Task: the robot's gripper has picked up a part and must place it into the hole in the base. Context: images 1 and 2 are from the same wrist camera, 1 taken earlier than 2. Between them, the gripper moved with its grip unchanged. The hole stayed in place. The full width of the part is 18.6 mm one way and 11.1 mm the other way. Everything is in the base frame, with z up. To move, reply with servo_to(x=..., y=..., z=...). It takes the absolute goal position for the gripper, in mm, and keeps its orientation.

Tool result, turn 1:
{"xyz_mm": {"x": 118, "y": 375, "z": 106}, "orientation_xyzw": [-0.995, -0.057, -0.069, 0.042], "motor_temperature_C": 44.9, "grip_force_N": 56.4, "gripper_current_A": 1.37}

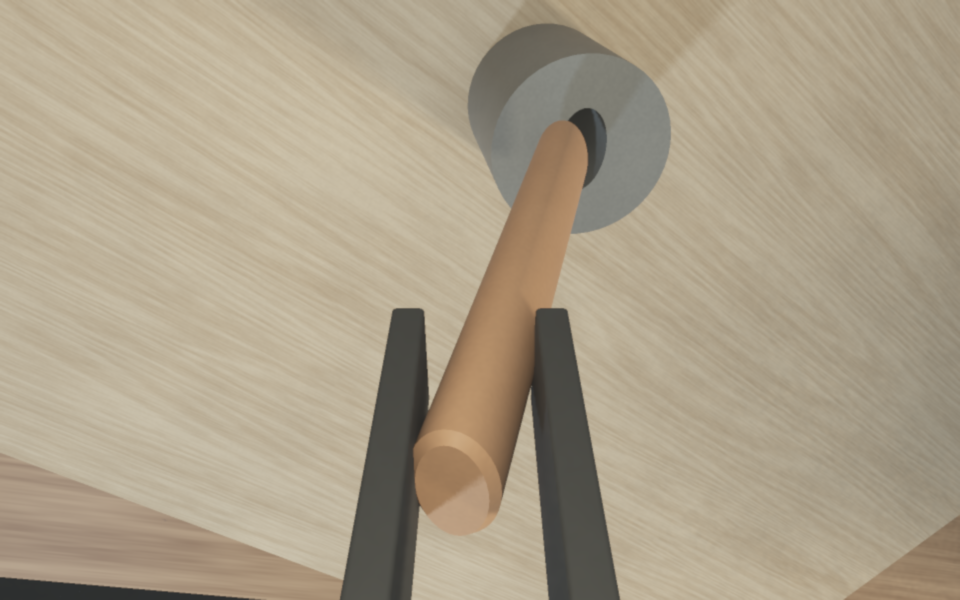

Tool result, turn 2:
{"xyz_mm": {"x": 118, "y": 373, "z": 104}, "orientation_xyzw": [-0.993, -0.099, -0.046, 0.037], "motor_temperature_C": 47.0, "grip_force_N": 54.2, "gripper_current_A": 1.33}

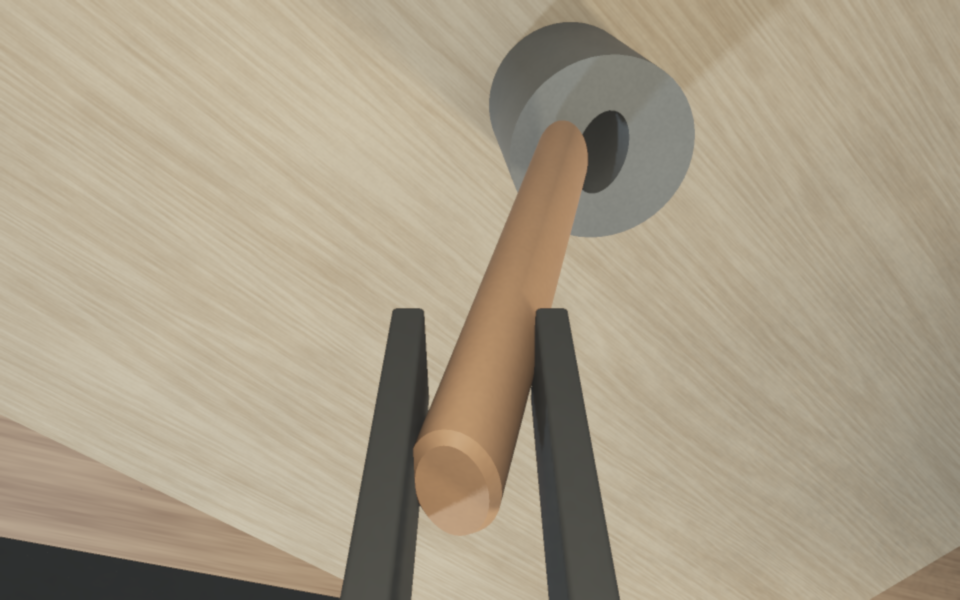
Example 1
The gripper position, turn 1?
{"x": 118, "y": 375, "z": 106}
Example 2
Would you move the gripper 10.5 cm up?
servo_to(x=118, y=373, z=209)
